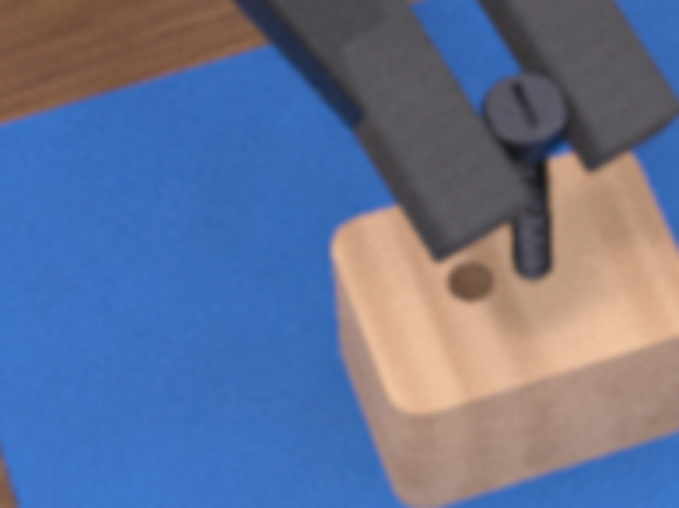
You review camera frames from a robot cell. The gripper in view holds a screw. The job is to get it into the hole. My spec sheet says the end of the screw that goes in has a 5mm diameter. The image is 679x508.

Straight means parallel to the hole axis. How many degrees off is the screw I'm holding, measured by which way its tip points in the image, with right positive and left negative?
2°

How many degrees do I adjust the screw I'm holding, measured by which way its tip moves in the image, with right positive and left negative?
-2°

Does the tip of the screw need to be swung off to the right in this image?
No.

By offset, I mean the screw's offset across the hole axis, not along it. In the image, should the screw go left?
Yes

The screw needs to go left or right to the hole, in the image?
Left

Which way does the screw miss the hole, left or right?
right

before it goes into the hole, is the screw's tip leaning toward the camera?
yes

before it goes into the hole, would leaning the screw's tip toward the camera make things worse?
yes

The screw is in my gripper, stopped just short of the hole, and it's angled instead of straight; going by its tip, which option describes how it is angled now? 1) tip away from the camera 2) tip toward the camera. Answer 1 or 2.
2
